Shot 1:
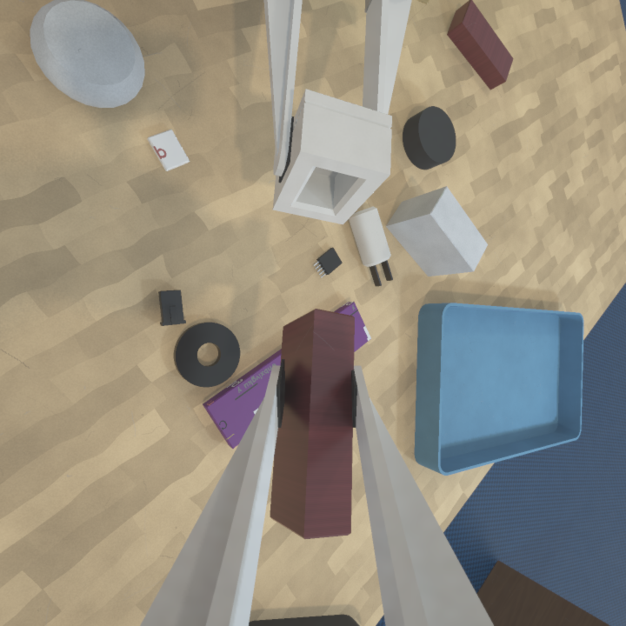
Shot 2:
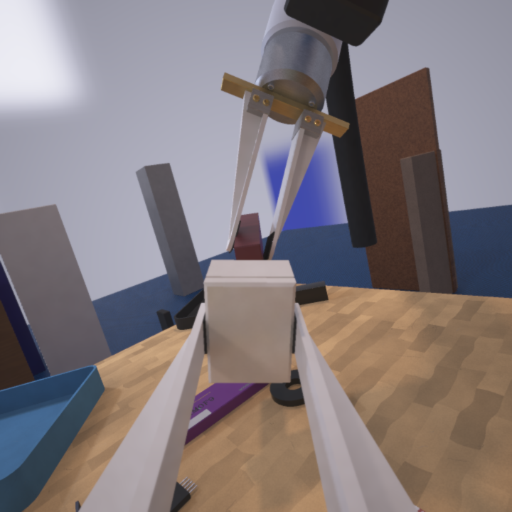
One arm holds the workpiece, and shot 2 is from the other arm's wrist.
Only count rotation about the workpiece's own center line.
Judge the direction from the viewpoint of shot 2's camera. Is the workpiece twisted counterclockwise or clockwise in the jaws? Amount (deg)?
27.4° counterclockwise

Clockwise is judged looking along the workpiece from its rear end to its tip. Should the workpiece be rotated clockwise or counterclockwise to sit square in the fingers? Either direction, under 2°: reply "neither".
Counterclockwise

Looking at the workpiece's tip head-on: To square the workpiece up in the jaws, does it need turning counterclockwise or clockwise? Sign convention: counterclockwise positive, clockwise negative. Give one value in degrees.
-27.4

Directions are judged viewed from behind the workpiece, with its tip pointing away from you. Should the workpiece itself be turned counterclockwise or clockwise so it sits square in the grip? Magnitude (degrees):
27.4° counterclockwise
